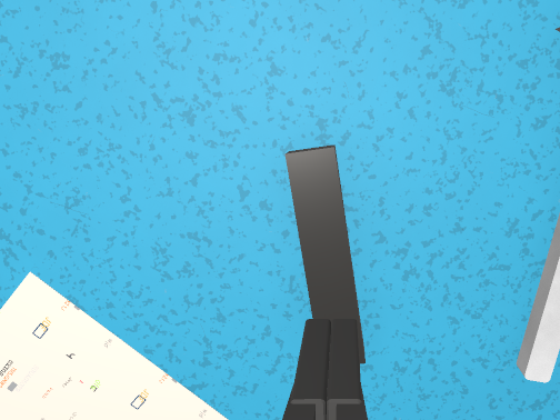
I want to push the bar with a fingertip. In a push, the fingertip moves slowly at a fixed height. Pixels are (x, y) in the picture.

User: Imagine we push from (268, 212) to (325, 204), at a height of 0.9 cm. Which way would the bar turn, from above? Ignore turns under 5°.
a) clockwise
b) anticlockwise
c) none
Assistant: a
